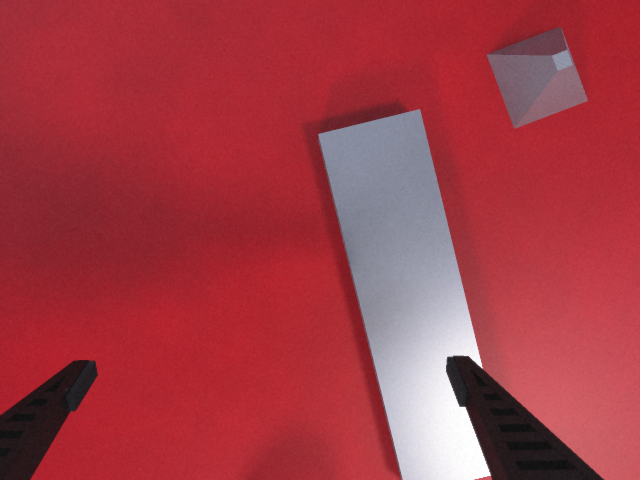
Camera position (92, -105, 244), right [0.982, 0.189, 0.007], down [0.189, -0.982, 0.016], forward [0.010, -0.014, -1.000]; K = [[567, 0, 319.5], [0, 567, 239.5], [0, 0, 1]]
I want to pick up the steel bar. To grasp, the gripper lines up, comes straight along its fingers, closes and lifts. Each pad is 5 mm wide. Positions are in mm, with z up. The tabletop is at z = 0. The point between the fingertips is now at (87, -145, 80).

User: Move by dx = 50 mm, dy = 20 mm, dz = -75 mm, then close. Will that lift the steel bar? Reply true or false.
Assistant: true

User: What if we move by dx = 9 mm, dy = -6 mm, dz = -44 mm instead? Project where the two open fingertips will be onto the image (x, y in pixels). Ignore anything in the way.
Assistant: (163, 358) and (439, 355)

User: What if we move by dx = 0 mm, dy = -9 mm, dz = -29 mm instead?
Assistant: (124, 372) and (421, 369)

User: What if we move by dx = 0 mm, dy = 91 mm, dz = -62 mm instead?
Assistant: (200, 105) and (454, 103)

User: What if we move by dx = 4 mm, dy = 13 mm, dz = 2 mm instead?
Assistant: (114, 327) and (468, 323)
